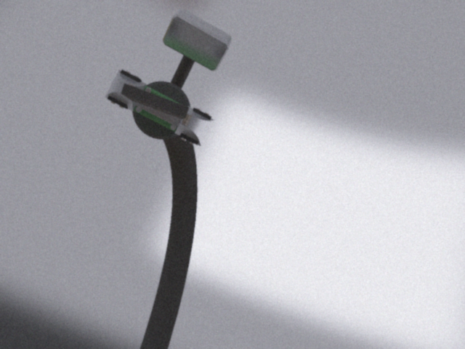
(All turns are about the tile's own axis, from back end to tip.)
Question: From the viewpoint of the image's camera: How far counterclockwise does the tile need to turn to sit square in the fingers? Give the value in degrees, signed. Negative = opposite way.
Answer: -7

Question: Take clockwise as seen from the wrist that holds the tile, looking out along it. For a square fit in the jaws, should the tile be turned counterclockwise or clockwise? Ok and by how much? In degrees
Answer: counterclockwise, 7°

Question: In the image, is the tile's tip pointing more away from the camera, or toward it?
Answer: toward

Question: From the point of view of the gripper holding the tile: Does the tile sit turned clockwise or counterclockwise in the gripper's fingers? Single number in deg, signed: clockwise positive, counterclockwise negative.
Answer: 7

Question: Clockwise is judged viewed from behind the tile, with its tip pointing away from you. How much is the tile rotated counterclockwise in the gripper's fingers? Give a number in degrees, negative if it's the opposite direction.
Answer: -7
